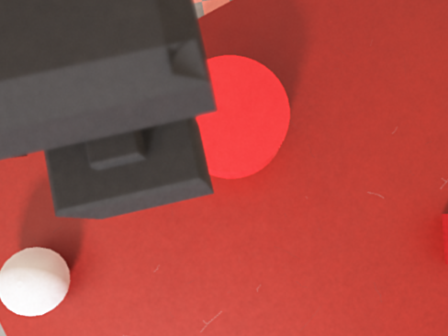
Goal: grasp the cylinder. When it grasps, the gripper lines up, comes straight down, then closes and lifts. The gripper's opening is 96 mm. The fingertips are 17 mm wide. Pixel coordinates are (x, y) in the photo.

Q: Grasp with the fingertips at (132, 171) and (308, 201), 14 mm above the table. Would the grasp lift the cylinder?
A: No.
